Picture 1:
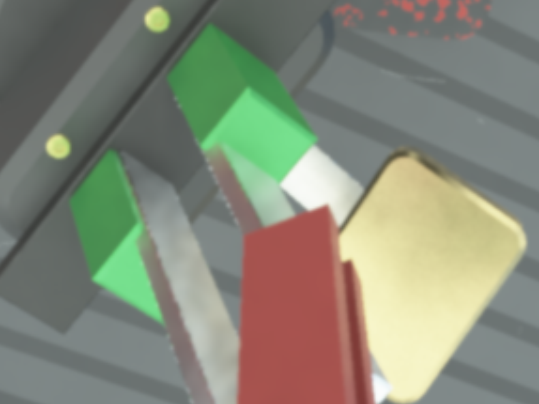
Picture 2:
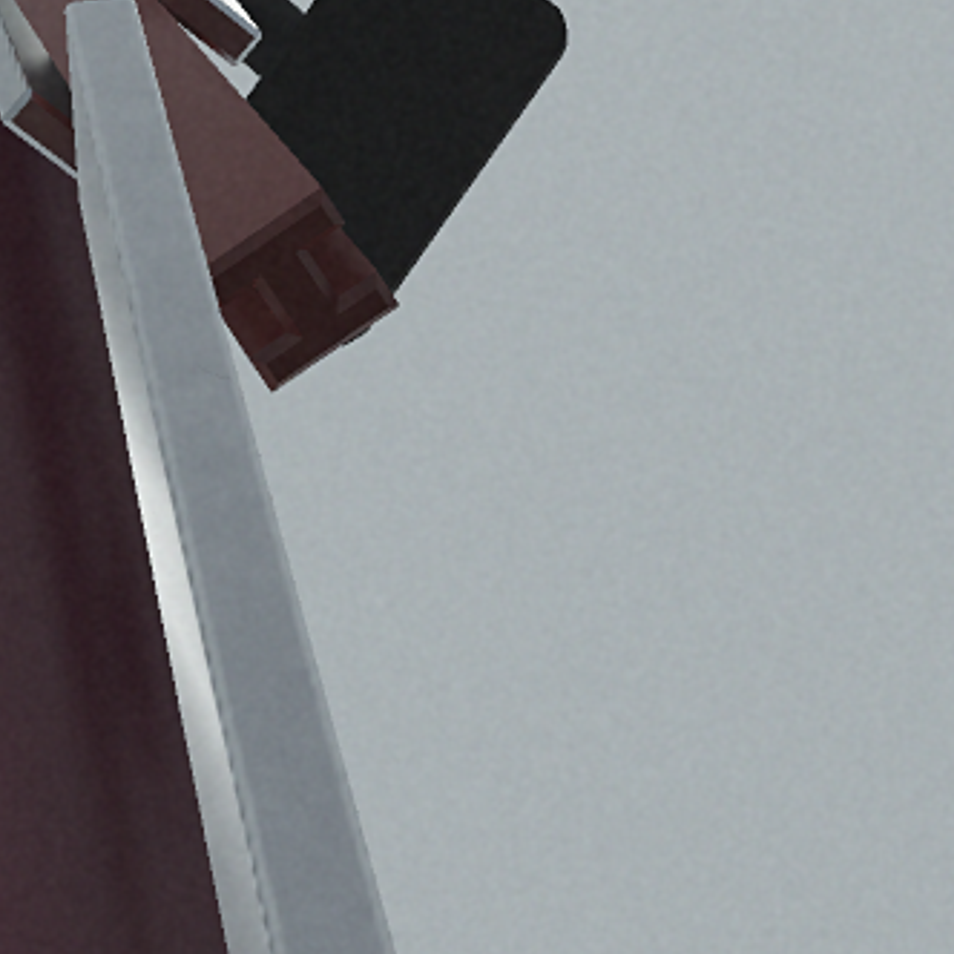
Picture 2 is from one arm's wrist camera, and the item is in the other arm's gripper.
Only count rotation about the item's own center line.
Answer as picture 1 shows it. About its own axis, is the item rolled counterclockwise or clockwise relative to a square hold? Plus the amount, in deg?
17° counterclockwise

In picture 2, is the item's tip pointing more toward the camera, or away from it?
toward

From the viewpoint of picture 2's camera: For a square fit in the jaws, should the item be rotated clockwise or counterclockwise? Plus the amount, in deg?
17° counterclockwise

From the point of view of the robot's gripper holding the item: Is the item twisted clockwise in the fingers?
no

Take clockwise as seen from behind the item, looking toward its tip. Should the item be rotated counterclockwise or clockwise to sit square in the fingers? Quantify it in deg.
17° clockwise
